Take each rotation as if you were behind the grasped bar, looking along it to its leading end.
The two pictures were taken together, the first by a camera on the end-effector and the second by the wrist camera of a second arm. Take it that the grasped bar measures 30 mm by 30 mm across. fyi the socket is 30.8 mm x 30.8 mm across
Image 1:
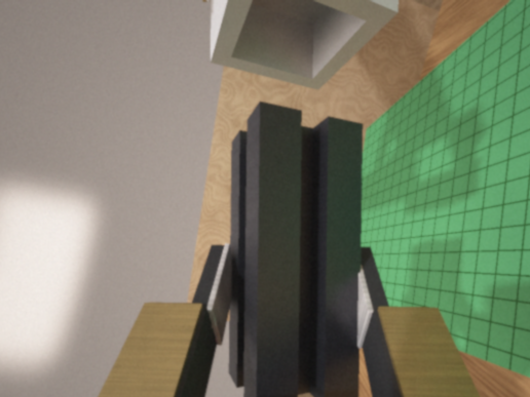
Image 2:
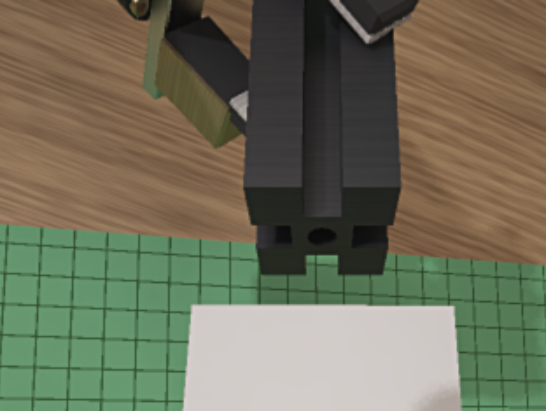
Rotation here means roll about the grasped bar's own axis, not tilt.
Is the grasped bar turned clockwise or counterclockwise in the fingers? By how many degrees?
24° clockwise
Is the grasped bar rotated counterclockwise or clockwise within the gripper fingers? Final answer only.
Clockwise
